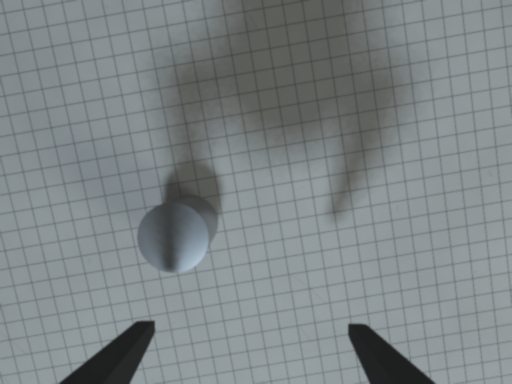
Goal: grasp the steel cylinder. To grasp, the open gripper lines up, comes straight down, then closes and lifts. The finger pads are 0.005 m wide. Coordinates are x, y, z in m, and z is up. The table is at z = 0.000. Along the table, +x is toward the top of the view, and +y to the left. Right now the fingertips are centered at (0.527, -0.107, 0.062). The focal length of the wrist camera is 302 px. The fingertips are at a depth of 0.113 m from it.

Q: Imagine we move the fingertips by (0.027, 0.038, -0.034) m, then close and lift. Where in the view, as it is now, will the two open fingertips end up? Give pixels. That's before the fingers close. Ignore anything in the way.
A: (97, 234) and (247, 237)

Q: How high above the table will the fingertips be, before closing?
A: 0.028 m

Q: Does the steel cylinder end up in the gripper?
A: Yes

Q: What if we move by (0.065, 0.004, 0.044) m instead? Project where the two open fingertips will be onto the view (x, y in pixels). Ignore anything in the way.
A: (57, 142) and (399, 148)

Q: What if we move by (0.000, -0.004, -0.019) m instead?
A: (178, 302) and (343, 304)

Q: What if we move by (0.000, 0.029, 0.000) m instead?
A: (76, 326) and (269, 328)

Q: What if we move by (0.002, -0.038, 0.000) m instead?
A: (257, 321) and (449, 324)
